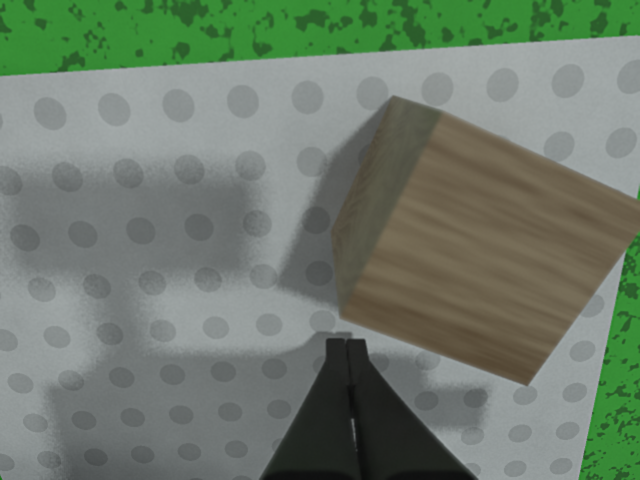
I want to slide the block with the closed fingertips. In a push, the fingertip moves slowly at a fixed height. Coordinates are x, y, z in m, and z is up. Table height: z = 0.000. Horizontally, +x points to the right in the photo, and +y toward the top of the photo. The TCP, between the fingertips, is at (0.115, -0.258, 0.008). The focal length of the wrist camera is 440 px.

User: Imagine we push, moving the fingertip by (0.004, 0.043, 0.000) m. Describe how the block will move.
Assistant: It slides, and turns clockwise by about 25° (seen from above).
